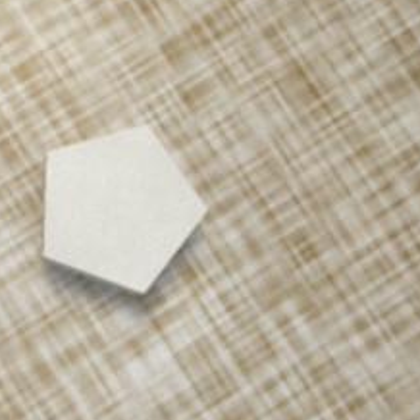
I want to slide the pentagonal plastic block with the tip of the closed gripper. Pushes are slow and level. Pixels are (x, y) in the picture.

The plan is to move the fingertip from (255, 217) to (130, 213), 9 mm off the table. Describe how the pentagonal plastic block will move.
It slides along with almost no turn.
